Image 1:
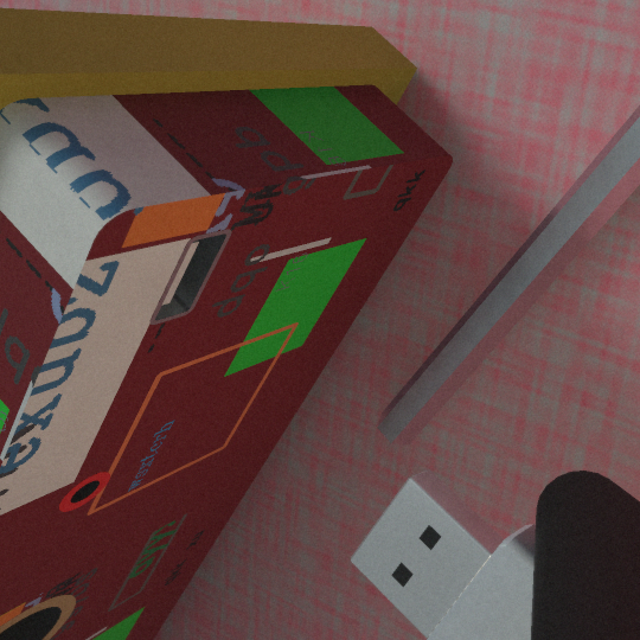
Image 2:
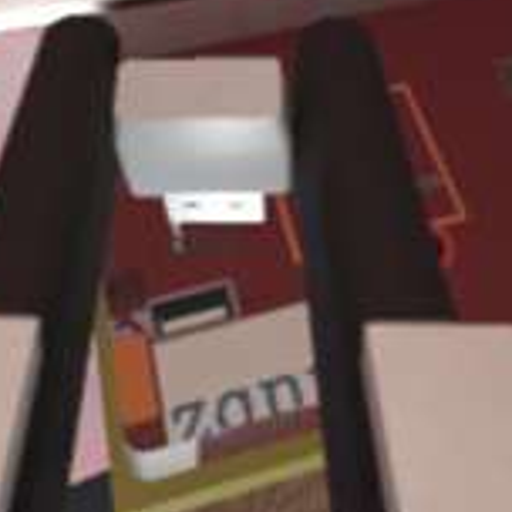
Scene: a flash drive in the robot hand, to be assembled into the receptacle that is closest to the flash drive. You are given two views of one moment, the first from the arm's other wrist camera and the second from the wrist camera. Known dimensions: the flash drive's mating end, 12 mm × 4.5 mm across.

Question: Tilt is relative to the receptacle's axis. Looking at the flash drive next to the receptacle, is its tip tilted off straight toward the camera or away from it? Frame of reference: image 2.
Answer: Its tip is tilted off away from the camera.
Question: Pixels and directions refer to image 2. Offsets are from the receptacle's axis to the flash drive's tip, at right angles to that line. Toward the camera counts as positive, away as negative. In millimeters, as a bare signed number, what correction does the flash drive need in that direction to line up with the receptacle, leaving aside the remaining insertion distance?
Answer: 1.2
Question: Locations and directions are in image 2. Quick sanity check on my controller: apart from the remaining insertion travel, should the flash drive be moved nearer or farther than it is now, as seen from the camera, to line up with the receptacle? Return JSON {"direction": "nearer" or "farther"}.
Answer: {"direction": "nearer"}
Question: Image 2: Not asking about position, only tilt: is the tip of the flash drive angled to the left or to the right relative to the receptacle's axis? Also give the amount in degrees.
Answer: right, 4 deg
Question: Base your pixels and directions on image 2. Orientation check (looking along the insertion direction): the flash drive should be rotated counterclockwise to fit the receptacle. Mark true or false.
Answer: True
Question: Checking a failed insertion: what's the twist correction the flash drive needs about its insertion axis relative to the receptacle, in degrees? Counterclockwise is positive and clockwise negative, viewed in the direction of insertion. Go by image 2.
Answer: 14°
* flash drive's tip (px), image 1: (389, 513)
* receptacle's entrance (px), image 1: (190, 277)
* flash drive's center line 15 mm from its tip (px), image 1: (490, 612)
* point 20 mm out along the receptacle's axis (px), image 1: (309, 401)
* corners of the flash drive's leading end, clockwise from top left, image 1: (409, 475), (429, 467), (370, 548), (347, 560)
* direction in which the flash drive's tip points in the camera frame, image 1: [-0.74, -0.61, 0.26]
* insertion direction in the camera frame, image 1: [-0.72, -0.67, 0.18]
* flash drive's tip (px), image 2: (217, 203)
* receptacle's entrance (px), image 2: (192, 311)
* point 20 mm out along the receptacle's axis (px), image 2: (192, 258)
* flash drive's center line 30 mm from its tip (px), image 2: (199, 93)
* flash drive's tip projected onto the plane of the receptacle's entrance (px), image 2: (213, 302)
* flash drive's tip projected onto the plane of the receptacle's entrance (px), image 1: (183, 297)
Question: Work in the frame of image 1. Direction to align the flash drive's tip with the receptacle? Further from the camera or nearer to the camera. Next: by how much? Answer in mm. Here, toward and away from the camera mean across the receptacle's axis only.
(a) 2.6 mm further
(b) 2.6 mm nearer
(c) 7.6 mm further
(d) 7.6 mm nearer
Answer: b
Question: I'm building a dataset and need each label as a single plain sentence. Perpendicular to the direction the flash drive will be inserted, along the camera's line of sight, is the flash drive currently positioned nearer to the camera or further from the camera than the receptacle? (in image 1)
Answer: It is positioned further from the camera.
